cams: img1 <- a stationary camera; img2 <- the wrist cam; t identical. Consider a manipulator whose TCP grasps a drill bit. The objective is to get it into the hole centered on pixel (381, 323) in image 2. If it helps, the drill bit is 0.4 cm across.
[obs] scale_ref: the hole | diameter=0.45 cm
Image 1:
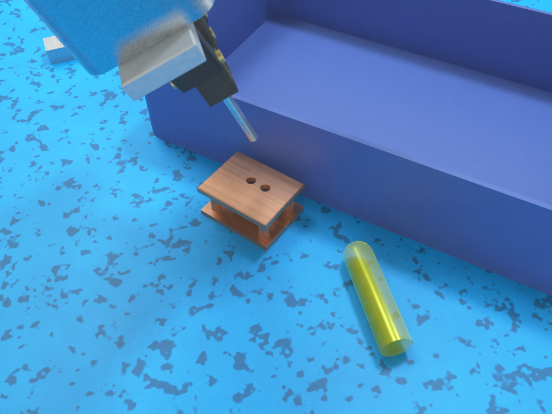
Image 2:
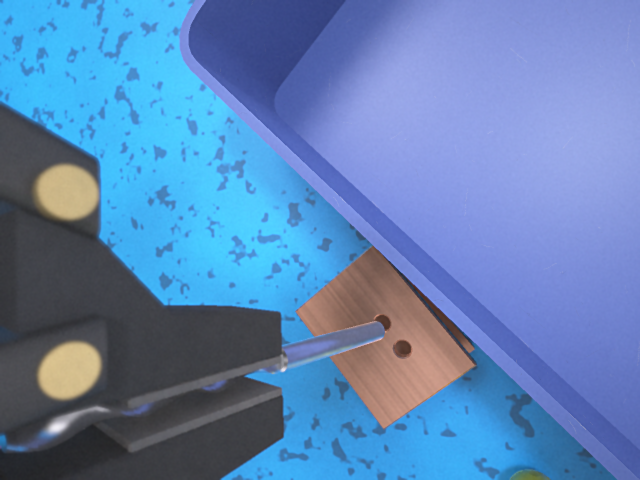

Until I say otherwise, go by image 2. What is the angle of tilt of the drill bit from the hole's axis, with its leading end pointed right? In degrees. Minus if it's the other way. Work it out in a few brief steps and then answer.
Leading end at (377, 330)
50 mm back along its center line: (141, 399)
If it were straight, that would be at (274, 444)
The difference has a component of 155.6 px left
At about 8.06 px/mm, that's 155.6 / 8.06 = 19.3 mm
Its back end leans asin(19.3 / 50) = 23° that way, so its leading end points right
Final answer: 23

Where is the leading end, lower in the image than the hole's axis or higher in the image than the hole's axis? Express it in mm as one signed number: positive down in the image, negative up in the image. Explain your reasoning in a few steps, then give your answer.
Leading end at (377, 330), hole at (381, 323)
Gap along the axis ≈ 22.4 mm
Pushed straight in, it lands at (394, 312)
Its miss has a component of 12.1 px up in the image
Scale that way ≈ 3.76 px/mm
Offset = 12.1 / 3.76 = 3.2 mm
Final answer: -3.2

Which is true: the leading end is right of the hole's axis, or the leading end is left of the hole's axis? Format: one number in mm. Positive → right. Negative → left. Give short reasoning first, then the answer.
Leading end at (377, 330), hole at (381, 323)
Gap along the axis ≈ 22.4 mm
Pushed straight in, it lands at (394, 312)
Its miss has a component of 12.2 px right
Scale that way ≈ 3.77 px/mm
Offset = 12.2 / 3.77 = 3.2 mm
Final answer: 3.2

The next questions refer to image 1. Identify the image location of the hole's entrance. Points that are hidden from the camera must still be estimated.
(251, 180)

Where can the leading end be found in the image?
(254, 138)

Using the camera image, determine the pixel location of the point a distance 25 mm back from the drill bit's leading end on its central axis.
(228, 100)

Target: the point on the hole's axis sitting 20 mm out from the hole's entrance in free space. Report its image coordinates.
(248, 148)

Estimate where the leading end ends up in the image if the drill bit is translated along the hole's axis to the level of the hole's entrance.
(256, 174)
